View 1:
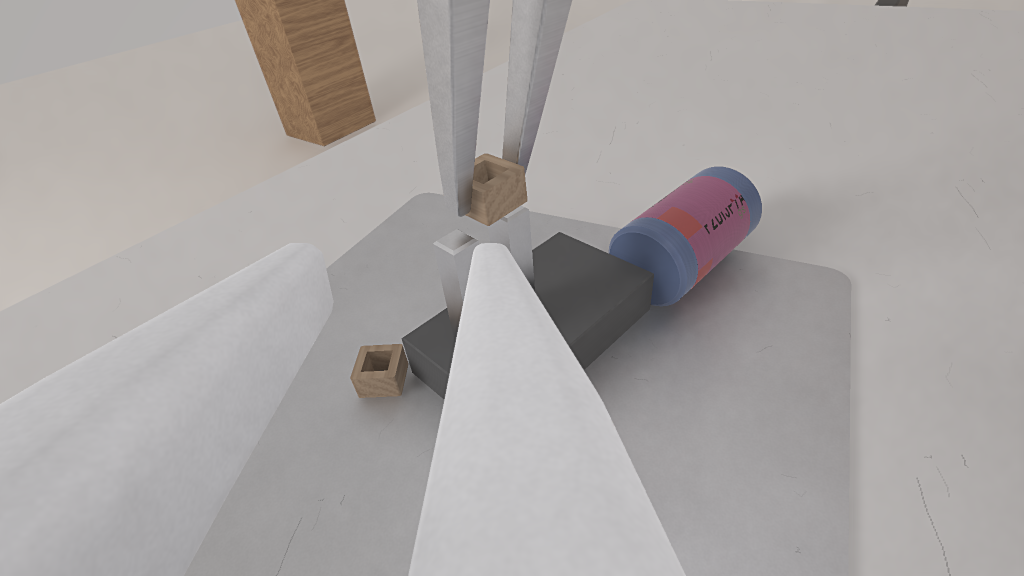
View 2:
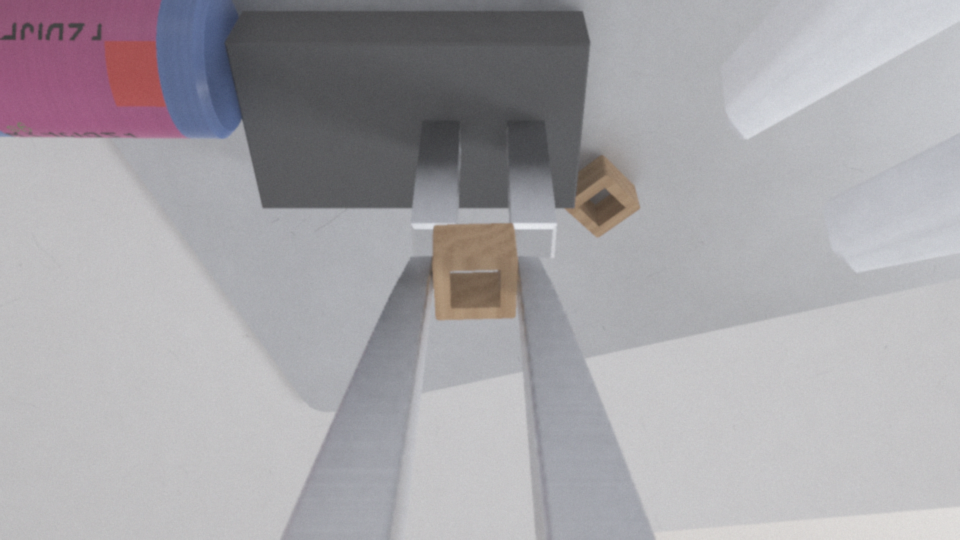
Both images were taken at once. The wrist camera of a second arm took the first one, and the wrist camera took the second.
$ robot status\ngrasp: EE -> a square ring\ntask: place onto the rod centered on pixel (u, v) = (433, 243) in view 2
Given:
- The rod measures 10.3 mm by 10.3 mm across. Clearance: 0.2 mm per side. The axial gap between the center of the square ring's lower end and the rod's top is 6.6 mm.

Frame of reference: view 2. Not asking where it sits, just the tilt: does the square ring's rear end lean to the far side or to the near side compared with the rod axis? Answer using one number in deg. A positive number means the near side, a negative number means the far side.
0.0
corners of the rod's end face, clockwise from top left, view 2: (414, 229), (451, 229), (452, 257), (416, 257)
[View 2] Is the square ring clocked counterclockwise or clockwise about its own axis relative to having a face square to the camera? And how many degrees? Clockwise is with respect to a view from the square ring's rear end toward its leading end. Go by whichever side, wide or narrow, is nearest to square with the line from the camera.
1.6 degrees clockwise
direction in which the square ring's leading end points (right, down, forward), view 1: [0.11, 0.75, 0.65]
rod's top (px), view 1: (507, 208)
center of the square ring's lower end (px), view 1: (489, 205)
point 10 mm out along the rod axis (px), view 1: (504, 181)
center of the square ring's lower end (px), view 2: (473, 254)
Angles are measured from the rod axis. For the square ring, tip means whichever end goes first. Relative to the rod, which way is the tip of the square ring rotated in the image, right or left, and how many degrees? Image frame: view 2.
Left, 2.1 degrees
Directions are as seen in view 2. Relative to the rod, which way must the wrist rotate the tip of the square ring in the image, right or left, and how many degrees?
Right, 2.1 degrees
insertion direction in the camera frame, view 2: [0.00, -0.66, 0.75]
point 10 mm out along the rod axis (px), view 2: (431, 272)
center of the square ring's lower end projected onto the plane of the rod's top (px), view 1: (492, 223)
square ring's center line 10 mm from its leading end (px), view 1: (485, 176)
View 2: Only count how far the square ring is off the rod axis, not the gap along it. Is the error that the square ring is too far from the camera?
No
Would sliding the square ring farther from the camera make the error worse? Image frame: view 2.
No
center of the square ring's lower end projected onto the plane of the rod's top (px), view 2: (474, 235)
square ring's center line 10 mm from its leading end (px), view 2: (475, 284)
